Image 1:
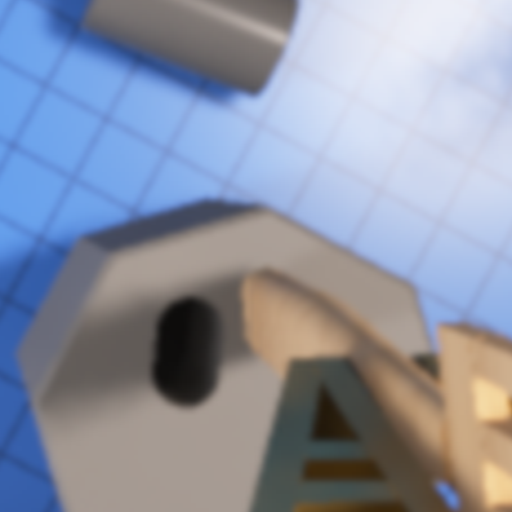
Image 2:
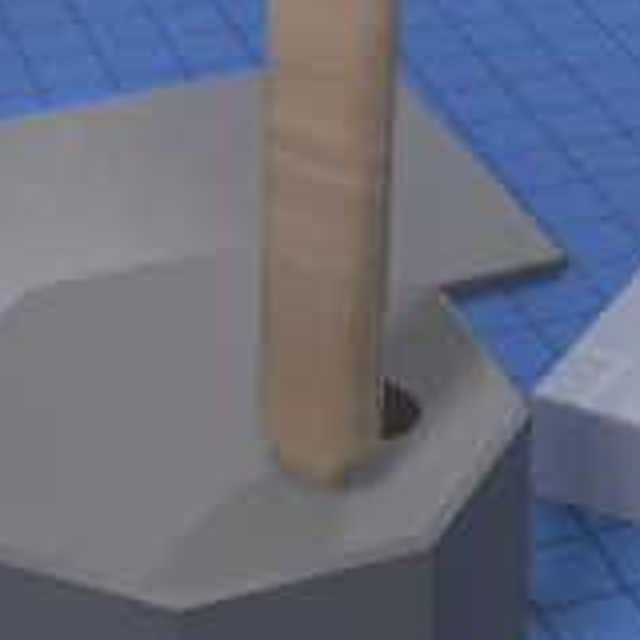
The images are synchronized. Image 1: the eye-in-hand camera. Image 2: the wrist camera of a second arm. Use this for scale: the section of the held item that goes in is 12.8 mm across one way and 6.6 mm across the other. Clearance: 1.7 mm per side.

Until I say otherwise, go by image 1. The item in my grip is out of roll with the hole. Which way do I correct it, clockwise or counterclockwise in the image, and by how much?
Clockwise, by 12°.
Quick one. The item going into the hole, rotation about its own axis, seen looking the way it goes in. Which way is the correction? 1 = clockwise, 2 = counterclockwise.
1
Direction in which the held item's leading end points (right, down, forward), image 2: [-0.07, 0.91, 0.41]
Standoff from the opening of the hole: 0.5 mm
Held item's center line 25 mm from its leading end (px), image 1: (287, 326)
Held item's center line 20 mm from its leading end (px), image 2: (323, 283)
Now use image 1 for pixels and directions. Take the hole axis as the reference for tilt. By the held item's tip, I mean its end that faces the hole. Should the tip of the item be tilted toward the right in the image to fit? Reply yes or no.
no
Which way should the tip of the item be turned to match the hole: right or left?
Left
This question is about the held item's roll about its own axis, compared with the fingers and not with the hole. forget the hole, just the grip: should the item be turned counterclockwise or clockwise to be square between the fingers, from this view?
clockwise
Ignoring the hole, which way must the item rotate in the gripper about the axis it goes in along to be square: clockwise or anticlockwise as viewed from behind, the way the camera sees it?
clockwise
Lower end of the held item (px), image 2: (317, 468)
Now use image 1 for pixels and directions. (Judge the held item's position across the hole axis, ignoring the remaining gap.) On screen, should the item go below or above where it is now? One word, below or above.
below
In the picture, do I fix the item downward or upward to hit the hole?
Fix it downward in the picture.
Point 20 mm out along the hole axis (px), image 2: (345, 225)
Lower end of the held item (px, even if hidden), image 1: (265, 310)
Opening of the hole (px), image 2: (349, 400)
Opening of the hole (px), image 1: (188, 352)
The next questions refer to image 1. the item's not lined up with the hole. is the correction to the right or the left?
to the left
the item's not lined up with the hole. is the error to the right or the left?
to the right
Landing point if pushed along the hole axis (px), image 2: (317, 473)
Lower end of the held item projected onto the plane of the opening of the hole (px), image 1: (264, 310)
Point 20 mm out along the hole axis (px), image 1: (209, 369)
